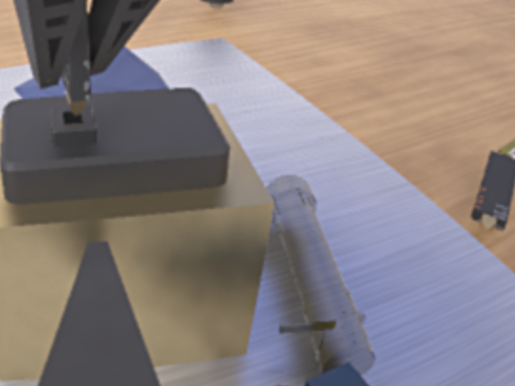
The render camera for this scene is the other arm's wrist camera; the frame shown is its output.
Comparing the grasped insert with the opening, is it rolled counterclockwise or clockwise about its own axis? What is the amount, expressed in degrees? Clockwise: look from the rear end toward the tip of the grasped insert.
Can't tell exactly from this view: somewhere between 8 degrees clockwise and 28 degrees counterclockwise. A closer look or another angle would help.
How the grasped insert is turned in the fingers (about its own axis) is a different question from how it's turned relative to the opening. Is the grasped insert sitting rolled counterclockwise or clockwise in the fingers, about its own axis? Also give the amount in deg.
Unclear from this view: probably between 25 degrees clockwise and 11 degrees counterclockwise. I'd look again from closer, or from another side.
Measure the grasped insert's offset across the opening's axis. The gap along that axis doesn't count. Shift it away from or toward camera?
Toward
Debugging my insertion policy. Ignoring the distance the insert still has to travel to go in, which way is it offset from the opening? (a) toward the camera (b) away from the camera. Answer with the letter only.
b
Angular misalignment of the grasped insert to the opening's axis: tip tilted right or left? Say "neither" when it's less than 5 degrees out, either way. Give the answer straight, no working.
neither
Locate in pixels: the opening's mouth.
(72, 117)
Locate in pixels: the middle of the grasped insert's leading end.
(76, 112)
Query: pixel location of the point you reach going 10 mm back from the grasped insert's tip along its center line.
(74, 73)
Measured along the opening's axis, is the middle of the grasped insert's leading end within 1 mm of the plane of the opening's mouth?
yes
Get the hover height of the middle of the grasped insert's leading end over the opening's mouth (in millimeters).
0.1
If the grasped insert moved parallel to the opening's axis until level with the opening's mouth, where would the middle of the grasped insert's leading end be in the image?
(76, 112)
